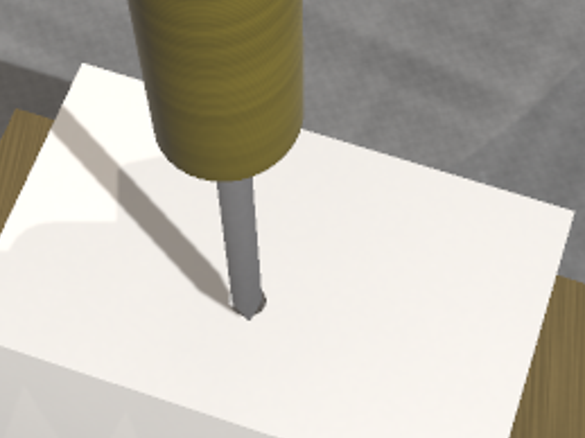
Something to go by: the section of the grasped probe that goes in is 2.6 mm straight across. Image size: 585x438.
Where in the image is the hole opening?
[247, 299]
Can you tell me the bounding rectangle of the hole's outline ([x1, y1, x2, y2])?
[228, 283, 266, 316]
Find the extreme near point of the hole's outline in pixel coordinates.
[244, 316]
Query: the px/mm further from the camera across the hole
9.5
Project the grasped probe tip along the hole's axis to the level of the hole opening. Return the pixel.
[247, 326]
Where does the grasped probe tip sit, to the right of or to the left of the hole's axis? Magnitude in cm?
0.05 cm right
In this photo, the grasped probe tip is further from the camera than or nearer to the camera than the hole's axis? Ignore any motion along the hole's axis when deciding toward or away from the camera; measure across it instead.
nearer
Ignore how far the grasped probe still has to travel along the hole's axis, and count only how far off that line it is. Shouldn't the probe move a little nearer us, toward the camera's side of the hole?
No
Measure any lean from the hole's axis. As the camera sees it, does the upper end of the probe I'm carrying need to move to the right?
Yes
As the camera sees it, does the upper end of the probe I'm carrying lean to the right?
No
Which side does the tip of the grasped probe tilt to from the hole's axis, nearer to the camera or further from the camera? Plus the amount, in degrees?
5.5° further
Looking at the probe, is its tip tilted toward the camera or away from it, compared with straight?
away
